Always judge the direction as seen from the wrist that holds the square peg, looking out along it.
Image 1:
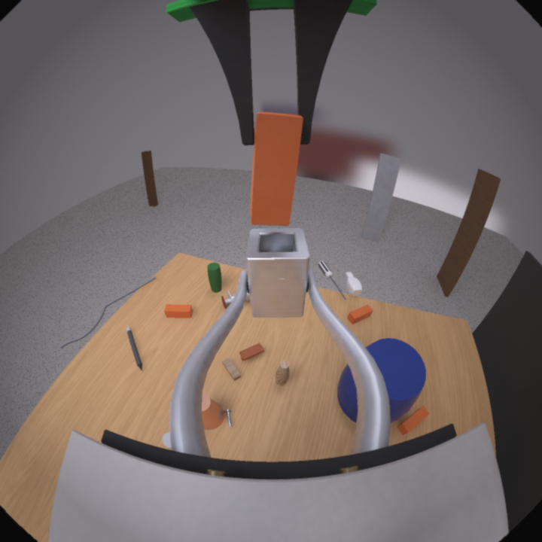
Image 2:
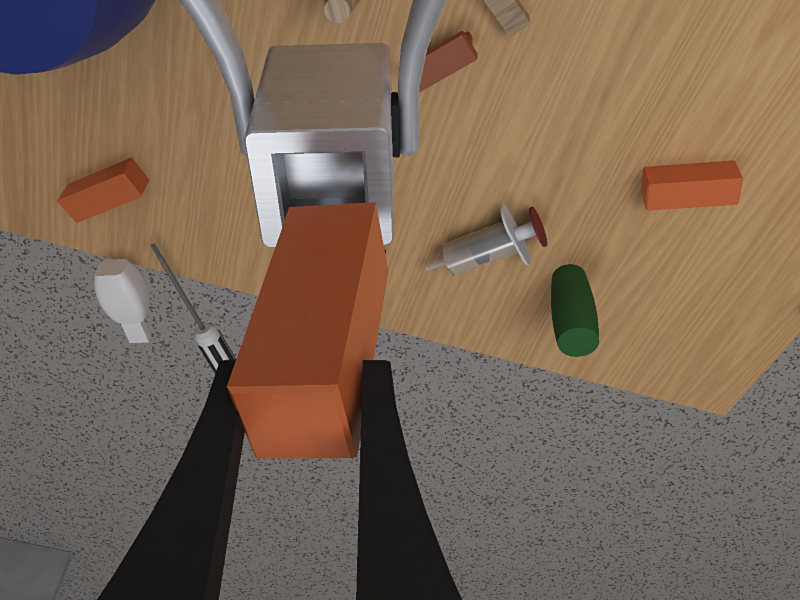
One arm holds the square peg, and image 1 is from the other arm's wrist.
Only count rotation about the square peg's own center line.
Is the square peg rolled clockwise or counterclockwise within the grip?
counterclockwise

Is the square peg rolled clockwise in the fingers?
no

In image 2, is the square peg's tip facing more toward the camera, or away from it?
away
